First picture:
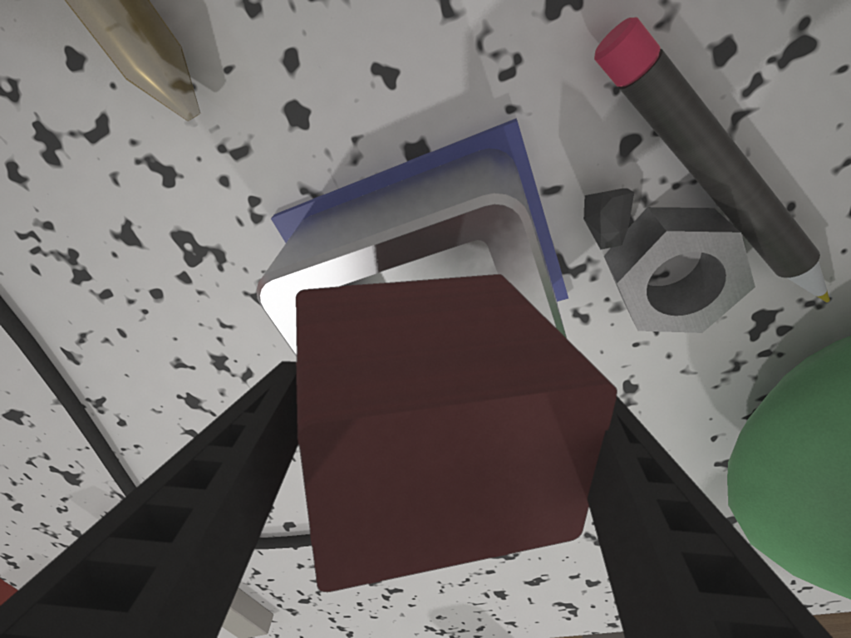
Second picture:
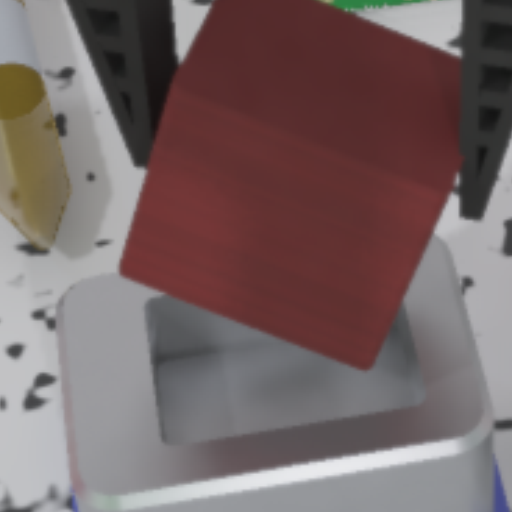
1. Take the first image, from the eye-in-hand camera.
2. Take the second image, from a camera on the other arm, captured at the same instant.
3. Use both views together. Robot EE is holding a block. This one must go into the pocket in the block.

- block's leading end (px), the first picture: (405, 349)
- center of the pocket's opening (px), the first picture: (420, 321)
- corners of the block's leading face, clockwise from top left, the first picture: (294, 289), (506, 273), (493, 396), (308, 421)
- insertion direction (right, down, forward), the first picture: [0.08, -0.57, 0.82]
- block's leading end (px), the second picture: (269, 259)
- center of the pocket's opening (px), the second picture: (282, 349)
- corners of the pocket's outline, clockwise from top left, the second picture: (142, 298), (393, 258), (428, 403), (162, 448)
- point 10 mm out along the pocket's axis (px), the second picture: (277, 311)
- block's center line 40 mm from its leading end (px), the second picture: (336, 79)
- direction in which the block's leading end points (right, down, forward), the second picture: [-0.30, 0.65, 0.70]
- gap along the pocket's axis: 17 mm
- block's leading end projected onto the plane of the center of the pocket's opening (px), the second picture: (278, 326)
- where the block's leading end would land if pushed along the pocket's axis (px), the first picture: (412, 305)
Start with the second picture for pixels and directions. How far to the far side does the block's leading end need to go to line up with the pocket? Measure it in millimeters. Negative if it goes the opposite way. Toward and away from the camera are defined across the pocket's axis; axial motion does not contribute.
-5
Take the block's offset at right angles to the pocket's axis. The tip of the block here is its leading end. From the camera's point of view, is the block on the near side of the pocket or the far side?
The far side.
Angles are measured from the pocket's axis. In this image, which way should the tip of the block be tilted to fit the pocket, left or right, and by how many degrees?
Right, 19 degrees
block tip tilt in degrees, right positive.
-19
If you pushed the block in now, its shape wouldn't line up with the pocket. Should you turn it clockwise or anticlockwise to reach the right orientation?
Turn it anticlockwise.
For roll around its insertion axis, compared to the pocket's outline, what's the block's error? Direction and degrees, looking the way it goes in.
Clockwise 24°
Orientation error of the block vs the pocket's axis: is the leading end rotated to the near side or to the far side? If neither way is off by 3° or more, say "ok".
ok
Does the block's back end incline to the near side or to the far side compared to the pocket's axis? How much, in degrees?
0°
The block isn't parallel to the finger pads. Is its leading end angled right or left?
left
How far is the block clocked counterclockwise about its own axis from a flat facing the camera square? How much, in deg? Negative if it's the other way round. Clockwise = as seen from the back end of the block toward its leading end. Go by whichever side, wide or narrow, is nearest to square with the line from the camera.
-1
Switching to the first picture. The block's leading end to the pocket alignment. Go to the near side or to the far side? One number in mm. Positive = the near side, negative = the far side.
-4
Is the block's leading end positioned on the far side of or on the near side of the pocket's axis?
near side
